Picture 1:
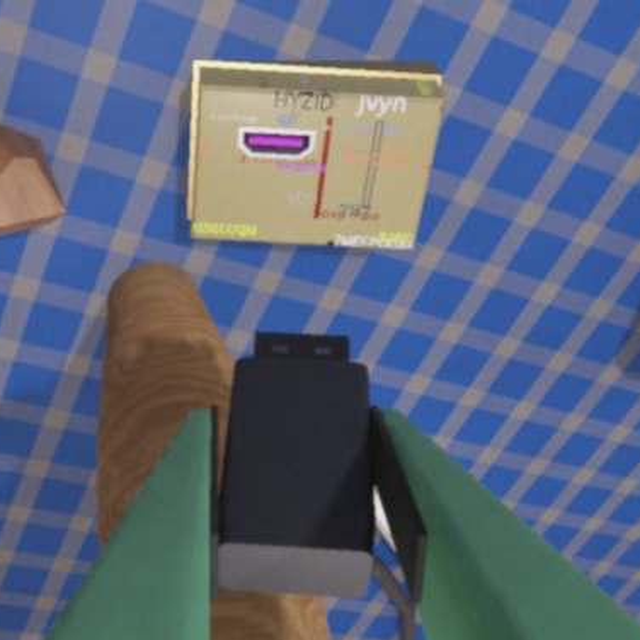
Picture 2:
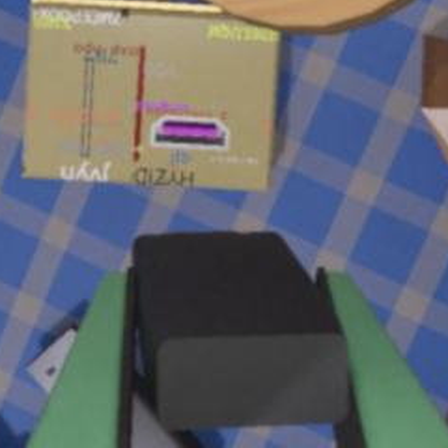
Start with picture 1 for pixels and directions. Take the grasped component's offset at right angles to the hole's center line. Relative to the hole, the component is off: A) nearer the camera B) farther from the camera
A
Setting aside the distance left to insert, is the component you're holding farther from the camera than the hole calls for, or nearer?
Nearer
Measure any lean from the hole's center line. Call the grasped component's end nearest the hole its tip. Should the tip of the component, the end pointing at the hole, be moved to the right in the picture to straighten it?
No
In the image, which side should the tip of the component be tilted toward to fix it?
Left
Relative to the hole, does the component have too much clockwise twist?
No.
